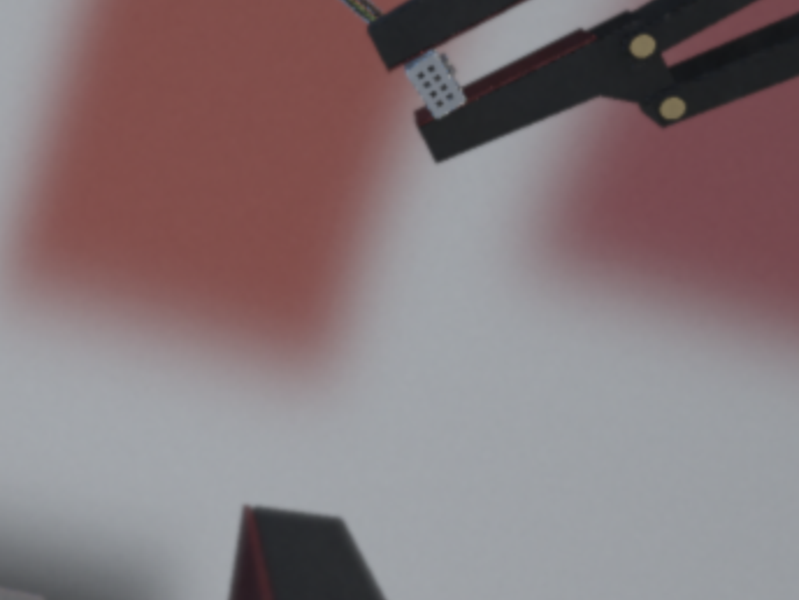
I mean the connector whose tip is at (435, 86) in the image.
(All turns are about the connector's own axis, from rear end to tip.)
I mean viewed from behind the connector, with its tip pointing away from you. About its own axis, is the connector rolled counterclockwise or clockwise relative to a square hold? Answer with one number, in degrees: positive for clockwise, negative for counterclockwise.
6
